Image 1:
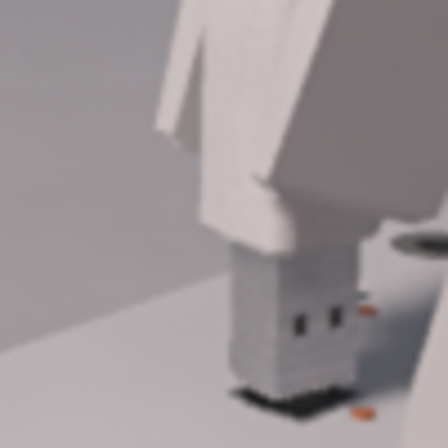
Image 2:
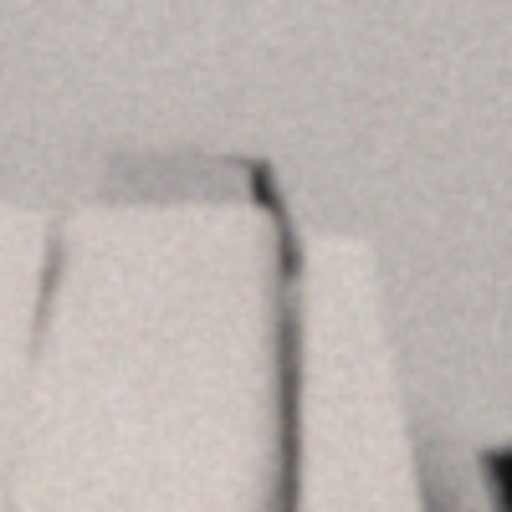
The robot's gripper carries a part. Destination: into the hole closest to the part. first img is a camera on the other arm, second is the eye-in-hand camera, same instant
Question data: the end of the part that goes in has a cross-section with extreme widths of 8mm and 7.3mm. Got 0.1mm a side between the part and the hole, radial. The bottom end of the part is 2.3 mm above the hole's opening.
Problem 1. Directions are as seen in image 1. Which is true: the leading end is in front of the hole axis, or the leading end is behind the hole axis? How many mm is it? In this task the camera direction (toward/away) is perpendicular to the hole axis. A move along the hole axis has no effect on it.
in front, 2 mm
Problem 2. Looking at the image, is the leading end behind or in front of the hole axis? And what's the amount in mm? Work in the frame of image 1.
in front, 2 mm
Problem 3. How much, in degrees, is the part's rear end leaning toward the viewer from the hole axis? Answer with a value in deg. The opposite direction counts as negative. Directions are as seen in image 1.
1
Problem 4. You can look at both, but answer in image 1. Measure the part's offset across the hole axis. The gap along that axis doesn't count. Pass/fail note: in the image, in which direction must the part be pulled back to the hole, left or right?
Right
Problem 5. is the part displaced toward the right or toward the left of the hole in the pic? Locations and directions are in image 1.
toward the left
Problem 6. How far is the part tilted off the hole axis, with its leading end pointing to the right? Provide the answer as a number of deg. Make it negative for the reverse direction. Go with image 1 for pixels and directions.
1
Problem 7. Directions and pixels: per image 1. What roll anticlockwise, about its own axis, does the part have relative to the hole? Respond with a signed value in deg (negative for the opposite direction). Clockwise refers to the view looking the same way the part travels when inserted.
-15
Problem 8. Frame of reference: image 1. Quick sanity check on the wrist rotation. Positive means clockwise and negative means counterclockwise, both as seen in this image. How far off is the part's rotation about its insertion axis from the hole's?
15°
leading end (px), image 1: [285, 377]
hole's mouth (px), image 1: [294, 395]
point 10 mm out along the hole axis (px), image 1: [299, 275]
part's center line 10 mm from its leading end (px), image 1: [289, 256]
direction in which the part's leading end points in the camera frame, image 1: [0.02, 0.95, 0.30]
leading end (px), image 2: [183, 220]
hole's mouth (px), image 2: [210, 237]
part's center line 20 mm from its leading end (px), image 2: [166, 379]
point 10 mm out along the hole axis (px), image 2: [205, 315]
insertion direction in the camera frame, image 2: [-0.02, -0.42, 0.91]
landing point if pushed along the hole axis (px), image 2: [184, 203]
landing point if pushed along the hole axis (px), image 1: [284, 404]
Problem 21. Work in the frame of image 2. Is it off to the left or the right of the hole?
left
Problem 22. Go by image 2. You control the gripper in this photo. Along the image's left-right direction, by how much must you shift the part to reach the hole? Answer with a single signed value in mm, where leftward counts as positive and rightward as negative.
-1 mm
